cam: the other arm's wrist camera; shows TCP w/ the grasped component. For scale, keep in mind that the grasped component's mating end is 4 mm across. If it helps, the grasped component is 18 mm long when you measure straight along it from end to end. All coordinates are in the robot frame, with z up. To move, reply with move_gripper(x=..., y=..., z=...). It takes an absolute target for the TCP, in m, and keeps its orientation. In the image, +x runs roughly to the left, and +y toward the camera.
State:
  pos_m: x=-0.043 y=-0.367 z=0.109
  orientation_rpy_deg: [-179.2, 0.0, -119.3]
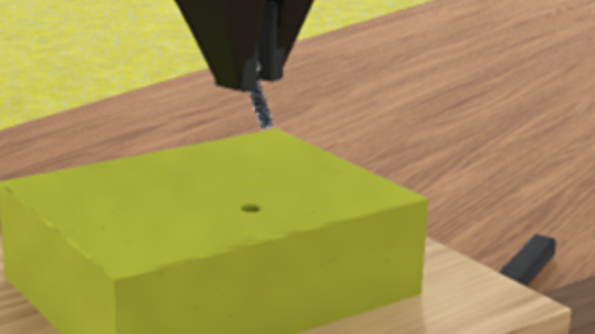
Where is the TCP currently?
x=-0.043 y=-0.367 z=0.109

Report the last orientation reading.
[-179.2, 0.0, -119.3]
